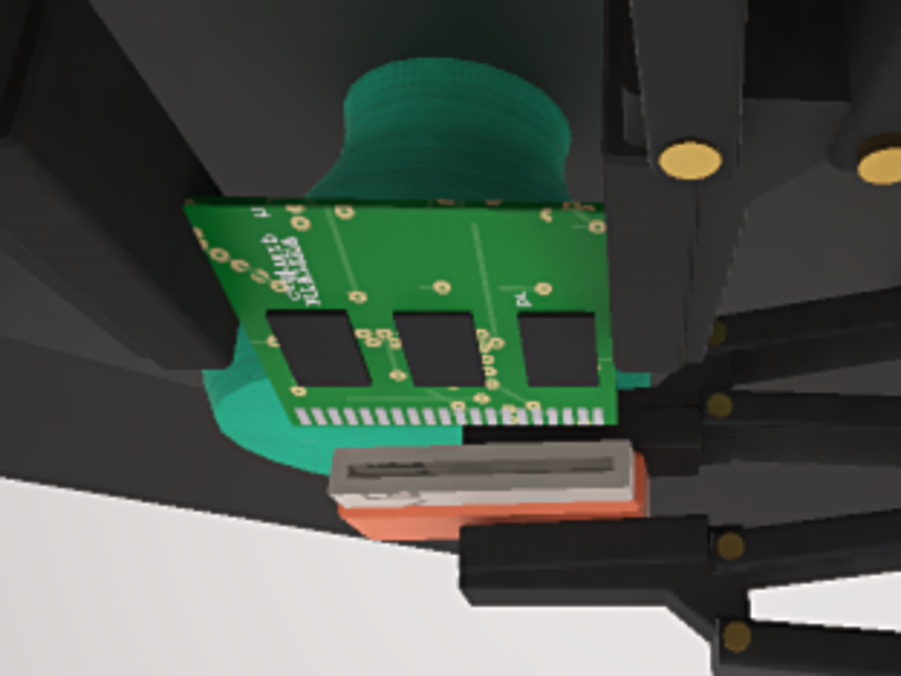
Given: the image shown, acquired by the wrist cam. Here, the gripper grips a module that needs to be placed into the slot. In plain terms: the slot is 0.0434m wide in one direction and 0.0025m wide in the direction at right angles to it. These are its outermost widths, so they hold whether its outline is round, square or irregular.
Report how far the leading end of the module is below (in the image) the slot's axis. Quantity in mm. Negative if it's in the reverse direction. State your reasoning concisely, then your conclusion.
Leading end at [457, 421], slot at [480, 467]
Gap along the axis ≈ 30.3 mm
Pushed straight in, it lands at [505, 491]
Its miss has a component of 24.3 px toward the bottom of the picture
Scale that way ≈ 5.86 px/mm
Offset = 24.3 / 5.86 = 4.1 mm
=> 4.1
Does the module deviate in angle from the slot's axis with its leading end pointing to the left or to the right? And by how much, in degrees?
left, 4°
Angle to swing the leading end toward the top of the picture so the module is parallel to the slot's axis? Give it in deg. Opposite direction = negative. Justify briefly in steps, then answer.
Leading end at [457, 421]
30 mm back along its center line: [416, 263]
If it were straight, that would be at [384, 314]
The difference has a component of 56.3 px toward the top of the picture
At about 8.19 px/mm, that's 56.3 / 8.19 = 6.9 mm
Its tail end leans asin(6.9 / 30) = 13° that way, so its leading end points toward the bottom of the picture
=> 13
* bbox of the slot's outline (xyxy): [346, 456, 613, 478]
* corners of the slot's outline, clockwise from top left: [348, 463], [613, 456], [613, 471], [346, 478]
